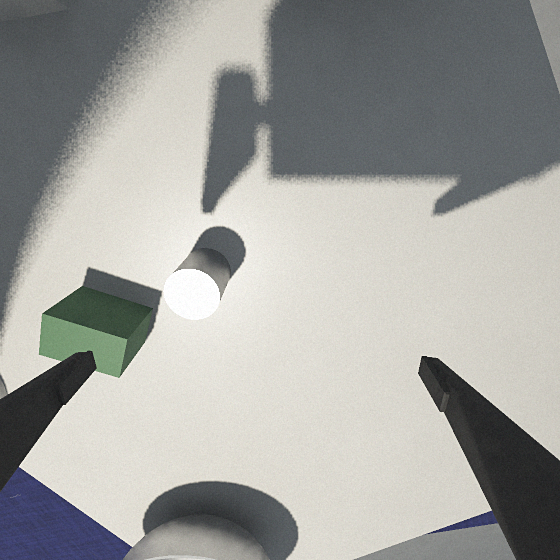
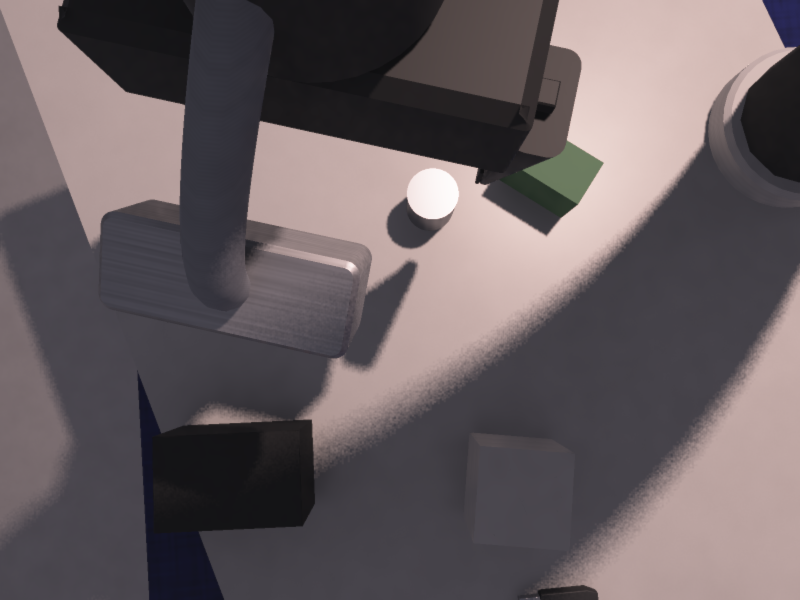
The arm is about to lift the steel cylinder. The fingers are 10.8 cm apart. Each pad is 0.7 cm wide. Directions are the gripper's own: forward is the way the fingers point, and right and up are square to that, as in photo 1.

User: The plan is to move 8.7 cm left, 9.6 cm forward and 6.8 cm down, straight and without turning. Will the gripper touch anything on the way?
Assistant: Yes

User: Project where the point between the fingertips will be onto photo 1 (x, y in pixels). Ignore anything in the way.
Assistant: [146, 353]
